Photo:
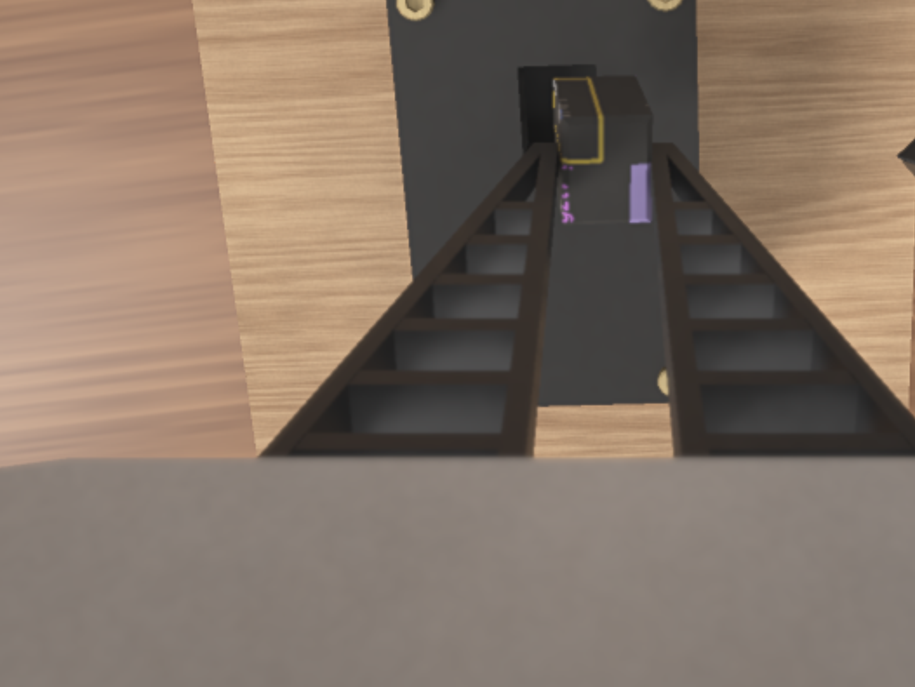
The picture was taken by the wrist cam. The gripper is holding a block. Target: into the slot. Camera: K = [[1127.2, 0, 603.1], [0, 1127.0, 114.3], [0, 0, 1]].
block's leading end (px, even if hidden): (594, 124)
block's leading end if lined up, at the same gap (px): (554, 138)
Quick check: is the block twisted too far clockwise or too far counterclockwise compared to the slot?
clockwise
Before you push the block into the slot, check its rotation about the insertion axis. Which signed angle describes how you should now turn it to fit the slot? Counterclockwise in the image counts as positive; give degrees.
+2°
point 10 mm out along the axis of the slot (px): (555, 129)
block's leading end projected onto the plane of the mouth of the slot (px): (596, 100)
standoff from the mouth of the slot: 15.4 mm
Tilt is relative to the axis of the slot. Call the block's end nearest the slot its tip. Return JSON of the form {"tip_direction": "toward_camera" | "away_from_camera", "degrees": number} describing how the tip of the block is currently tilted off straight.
{"tip_direction": "toward_camera", "degrees": 2}
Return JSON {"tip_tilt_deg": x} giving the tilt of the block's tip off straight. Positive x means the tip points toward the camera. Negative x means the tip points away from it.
{"tip_tilt_deg": 2}
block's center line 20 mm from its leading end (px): (606, 167)
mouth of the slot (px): (559, 113)
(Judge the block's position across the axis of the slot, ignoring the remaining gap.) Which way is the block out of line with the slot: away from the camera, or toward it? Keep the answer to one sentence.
It is out of line toward the camera.
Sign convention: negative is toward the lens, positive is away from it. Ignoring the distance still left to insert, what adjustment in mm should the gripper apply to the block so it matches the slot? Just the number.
3.5
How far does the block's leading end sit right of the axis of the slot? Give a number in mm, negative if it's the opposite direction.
6.4
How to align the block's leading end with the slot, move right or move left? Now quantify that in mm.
left, 6.4 mm
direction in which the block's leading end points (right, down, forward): [-0.10, -0.32, 0.94]
